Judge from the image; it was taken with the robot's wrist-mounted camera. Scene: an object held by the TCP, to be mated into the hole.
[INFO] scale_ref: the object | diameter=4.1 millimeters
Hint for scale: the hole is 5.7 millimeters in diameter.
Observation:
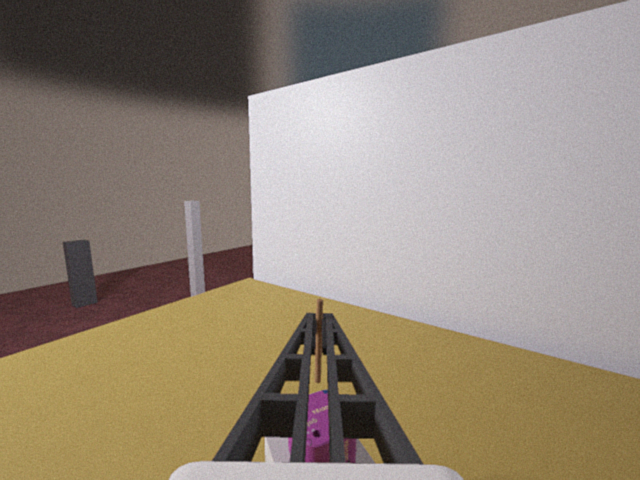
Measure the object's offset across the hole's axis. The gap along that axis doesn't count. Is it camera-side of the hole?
No.

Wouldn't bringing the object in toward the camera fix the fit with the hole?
Yes
